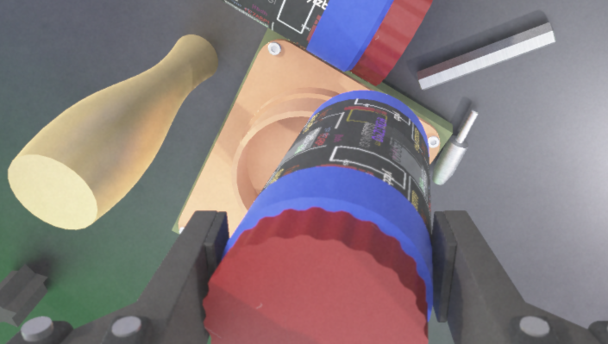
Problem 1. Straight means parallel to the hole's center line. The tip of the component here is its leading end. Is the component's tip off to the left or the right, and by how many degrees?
The right, 5.0°

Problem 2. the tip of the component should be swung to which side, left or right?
left

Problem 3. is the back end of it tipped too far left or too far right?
left

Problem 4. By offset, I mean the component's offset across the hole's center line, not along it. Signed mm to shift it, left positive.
22.4 mm

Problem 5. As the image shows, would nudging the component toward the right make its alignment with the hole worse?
Yes

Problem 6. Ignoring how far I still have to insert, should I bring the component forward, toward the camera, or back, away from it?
I should bring it back.

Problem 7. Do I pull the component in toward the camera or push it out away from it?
Push it out away from the camera, 21.3 mm.
